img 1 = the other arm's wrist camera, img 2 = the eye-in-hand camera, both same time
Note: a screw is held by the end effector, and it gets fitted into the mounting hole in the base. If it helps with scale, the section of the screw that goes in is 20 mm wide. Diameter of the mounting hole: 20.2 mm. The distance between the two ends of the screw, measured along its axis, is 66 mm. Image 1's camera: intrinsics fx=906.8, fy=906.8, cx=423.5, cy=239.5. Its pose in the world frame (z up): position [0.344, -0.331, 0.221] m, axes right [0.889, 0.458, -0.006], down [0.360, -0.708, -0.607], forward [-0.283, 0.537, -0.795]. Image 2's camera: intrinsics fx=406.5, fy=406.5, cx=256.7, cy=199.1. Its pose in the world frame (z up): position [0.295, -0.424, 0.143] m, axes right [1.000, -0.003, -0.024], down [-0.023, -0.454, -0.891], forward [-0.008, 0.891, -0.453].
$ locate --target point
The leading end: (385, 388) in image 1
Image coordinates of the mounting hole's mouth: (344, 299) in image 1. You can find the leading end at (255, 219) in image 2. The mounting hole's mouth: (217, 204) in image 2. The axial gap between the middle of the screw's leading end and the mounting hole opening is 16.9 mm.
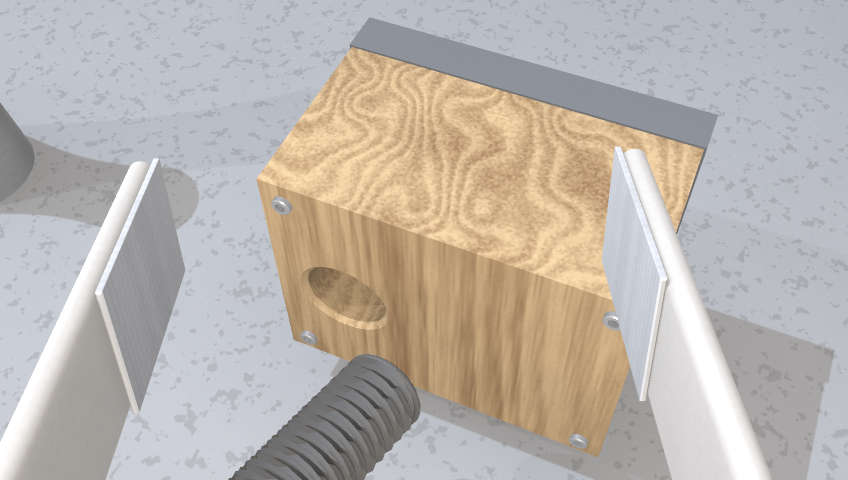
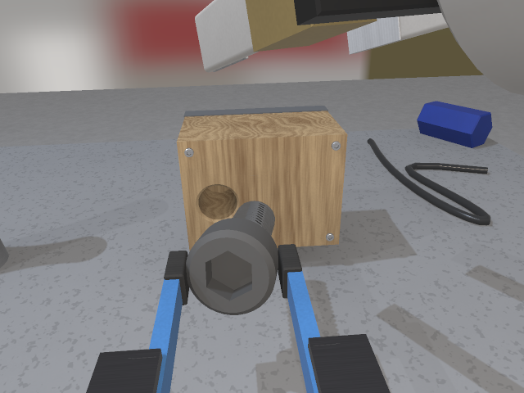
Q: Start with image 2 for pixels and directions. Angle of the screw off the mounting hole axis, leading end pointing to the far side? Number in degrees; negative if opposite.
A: 13
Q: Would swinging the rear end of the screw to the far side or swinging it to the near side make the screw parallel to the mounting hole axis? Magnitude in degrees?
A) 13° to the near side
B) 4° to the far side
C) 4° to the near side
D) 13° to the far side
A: D
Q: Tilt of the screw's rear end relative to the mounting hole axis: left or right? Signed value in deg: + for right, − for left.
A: -11
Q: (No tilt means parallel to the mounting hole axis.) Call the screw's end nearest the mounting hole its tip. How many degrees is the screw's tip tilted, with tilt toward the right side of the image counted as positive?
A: 11°
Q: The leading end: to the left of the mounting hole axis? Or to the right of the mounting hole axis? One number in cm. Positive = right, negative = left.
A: 1.9
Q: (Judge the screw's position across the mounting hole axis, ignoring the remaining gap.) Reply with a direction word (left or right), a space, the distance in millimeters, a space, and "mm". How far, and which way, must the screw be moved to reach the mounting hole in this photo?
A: left 19 mm
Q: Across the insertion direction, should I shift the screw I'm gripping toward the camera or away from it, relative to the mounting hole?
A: I should shift it toward the camera.
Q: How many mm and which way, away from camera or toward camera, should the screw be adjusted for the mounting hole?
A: 1 mm toward the camera.
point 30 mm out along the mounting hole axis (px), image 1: (281, 406)
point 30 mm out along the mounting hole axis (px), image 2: (216, 234)
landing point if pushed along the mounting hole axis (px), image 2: (253, 203)
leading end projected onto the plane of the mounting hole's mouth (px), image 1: (416, 328)
